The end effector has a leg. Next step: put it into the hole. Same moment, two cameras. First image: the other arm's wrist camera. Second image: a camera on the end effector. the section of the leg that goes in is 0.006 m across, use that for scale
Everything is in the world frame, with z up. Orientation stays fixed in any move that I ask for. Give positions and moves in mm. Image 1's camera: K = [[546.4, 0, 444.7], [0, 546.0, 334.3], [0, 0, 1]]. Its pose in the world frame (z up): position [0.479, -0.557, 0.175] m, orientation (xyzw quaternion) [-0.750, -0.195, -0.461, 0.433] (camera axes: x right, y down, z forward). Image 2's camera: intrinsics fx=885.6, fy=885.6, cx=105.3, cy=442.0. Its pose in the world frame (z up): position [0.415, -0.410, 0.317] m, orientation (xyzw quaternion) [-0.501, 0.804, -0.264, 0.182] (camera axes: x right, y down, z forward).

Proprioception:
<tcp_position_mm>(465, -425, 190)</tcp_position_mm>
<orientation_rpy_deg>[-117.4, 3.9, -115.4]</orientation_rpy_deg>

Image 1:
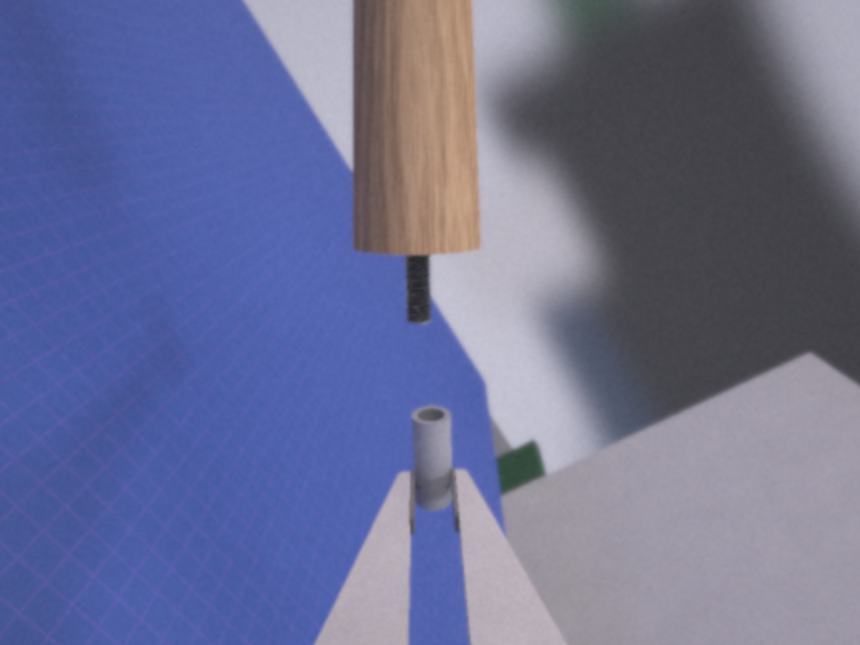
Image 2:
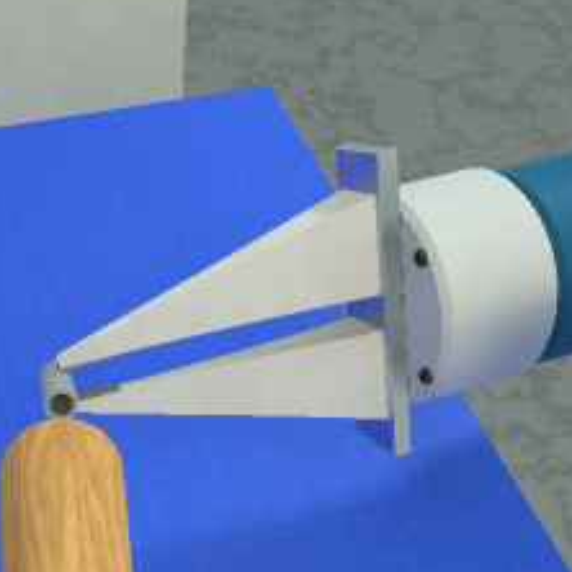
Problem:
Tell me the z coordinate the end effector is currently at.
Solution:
190 mm

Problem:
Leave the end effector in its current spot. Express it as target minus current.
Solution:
(0, 0, 0)

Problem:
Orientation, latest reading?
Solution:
[-117.4, 3.9, -115.4]
